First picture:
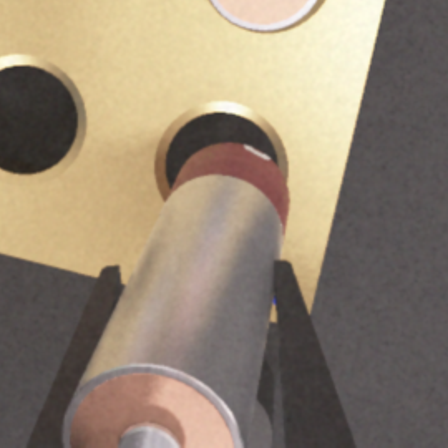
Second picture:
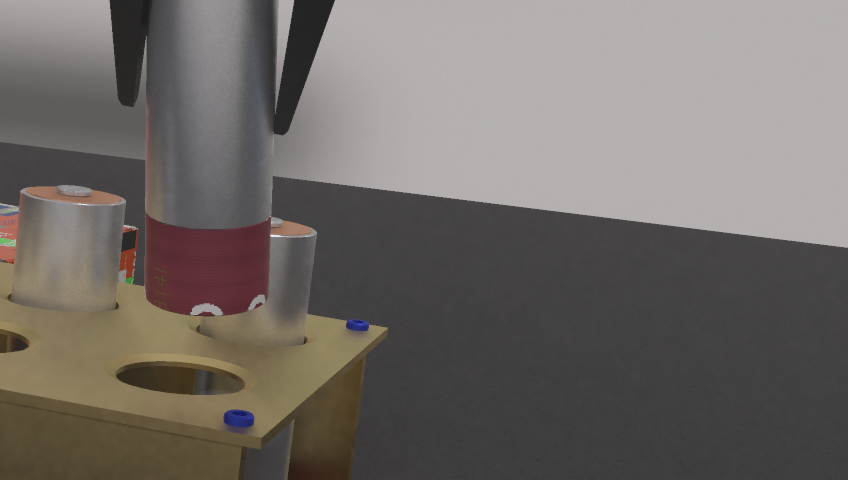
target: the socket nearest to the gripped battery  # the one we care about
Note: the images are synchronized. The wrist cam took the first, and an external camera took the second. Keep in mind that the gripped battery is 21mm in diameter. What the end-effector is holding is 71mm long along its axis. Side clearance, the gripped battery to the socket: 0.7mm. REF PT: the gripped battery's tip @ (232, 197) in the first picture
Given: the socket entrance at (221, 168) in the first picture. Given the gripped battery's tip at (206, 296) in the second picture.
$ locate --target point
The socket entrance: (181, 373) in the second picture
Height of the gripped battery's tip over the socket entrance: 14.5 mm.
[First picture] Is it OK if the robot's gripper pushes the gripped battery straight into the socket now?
Not yet. Swing the gripped battery's tail end 4 degrees right and 8 degrees toward the top of the picture, pivoting on its leading end. Shift the gripped battery 3 mm left and 2 mm toward the top of the picture. Then guide it straight in.
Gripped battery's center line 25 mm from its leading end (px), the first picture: (211, 262)
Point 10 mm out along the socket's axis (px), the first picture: (217, 181)
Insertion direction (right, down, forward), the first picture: [0.10, -0.07, 0.99]
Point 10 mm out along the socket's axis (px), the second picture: (187, 317)
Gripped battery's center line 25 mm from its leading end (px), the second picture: (210, 154)
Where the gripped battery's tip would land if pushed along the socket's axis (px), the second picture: (197, 377)
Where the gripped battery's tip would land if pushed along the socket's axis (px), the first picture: (236, 177)

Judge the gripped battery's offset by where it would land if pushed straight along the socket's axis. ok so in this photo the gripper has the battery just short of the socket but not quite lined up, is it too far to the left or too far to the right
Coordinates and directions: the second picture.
too far to the right

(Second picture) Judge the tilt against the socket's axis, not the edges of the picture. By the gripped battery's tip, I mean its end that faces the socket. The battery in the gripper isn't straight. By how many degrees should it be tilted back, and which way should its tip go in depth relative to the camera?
8°, tip toward the camera

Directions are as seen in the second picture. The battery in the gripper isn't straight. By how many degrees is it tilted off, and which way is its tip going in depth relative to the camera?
8°, tip away from the camera
